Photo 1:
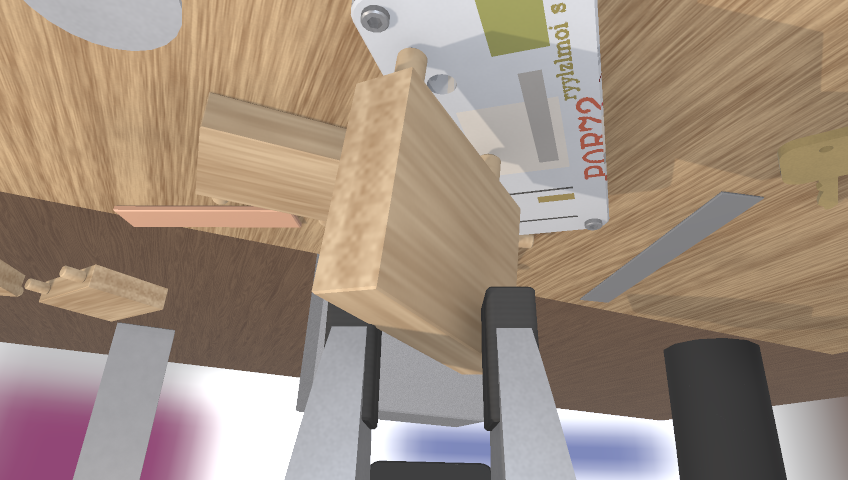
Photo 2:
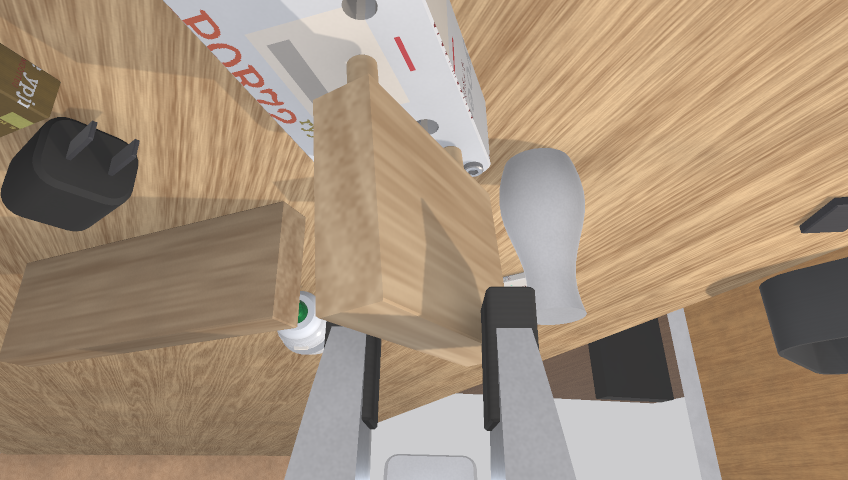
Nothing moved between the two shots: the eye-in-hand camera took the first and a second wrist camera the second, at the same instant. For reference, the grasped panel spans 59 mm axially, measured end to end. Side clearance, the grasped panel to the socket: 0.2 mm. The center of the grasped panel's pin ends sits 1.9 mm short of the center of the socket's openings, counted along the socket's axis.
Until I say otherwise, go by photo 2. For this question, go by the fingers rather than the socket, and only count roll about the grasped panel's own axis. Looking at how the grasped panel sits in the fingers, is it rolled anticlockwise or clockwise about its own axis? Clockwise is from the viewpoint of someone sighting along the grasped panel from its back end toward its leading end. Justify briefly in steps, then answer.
Across its leading end, its midline runs from (399, 117) to (422, 108)
Square in the fingers, that would run from (398, 114) to (423, 111)
So it's rolled about 29° anticlockwise
Answer: anticlockwise
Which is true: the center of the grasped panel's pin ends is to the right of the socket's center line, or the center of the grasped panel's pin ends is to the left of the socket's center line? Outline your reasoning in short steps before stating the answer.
Leading end at (410, 113), socket at (397, 75)
Gap along the axis ≈ 1.9 mm
Pushed straight in, it lands at (410, 107)
Its miss has a component of 13.5 px to the right
Scale that way ≈ 4.05 px/mm
Offset = 13.5 / 4.05 = 3.3 mm
Answer: right
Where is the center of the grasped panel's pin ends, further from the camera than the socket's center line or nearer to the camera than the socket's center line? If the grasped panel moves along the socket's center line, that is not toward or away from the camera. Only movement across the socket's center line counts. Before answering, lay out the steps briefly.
Photo 2: leading end at (410, 113), socket at (397, 75)
Photo 1: leading end at (455, 114), socket at (464, 135)
Let g be the gap along the axis, d the offset away from photo 2's camera, and s the offset to the right in photo 2
s ≈ 3.3 mm
In photo 2 it looks 9.2 mm out along the axis: 0.75 g + 0.66 d - 0.01 s = 9.2
In photo 1 it looks -5.4 mm out along the axis: 0.82 g - 0.58 d - 0.05 s = -5.4
Solving: g = 1.9 mm, d = 11.8 mm
Answer: further
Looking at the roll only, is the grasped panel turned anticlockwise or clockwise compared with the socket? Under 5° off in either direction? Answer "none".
anticlockwise
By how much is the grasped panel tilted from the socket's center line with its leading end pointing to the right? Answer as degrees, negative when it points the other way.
-4
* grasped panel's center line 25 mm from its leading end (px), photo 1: (445, 199)
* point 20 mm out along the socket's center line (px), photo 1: (462, 199)
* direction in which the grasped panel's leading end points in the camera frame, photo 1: [0.12, -0.90, 0.42]
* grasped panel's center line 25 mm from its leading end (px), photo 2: (419, 198)
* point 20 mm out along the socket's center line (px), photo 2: (397, 146)
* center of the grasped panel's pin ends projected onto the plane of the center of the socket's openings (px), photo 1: (455, 108)
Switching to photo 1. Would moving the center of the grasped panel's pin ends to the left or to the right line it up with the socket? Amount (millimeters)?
right, 2.5 mm
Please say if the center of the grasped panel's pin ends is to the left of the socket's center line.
yes
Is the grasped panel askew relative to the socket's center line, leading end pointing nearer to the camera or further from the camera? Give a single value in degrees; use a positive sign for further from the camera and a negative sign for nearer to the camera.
0
